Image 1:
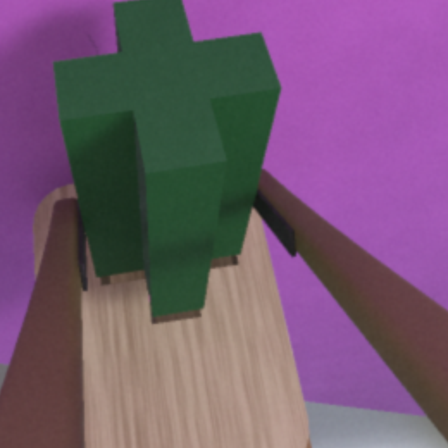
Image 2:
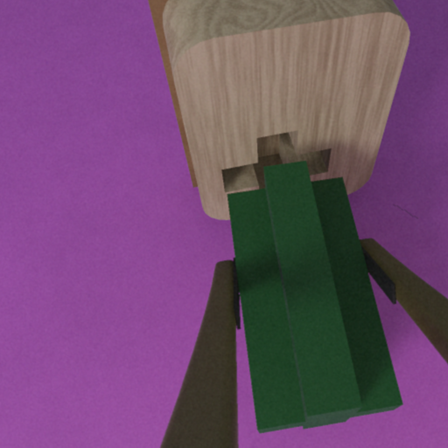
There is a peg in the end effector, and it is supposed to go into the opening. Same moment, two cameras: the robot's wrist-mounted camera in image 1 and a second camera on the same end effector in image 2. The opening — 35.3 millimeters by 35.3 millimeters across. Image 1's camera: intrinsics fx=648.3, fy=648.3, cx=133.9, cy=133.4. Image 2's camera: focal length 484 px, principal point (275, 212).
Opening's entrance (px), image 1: (166, 252)
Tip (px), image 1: (164, 243)
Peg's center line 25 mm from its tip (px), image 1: (164, 193)
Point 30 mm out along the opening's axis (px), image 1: (155, 206)
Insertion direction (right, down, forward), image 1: [0.12, 0.49, 0.87]
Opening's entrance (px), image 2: (277, 170)
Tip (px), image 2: (285, 195)
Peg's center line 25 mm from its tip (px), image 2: (299, 270)
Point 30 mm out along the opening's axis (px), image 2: (302, 251)
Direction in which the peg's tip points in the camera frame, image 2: [-0.16, -0.87, 0.47]
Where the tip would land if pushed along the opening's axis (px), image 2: (276, 168)
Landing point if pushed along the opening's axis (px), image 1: (167, 257)
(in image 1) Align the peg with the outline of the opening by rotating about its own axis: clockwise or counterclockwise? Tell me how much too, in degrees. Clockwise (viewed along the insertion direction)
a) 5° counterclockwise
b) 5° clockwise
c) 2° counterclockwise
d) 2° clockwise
d
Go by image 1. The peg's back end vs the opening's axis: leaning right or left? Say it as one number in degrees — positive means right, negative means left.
+5
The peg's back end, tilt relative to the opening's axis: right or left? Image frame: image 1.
Right
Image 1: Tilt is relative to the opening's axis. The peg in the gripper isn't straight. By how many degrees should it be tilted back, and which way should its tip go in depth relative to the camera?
3°, tip away from the camera
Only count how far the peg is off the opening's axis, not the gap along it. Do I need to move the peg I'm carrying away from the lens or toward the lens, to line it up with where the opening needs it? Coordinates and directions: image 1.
I need to move it away from the lens.
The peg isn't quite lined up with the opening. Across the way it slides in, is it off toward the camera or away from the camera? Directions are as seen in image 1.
toward
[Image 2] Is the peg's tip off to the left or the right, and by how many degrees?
The right, 6°
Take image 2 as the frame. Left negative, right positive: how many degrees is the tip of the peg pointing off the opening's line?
6°
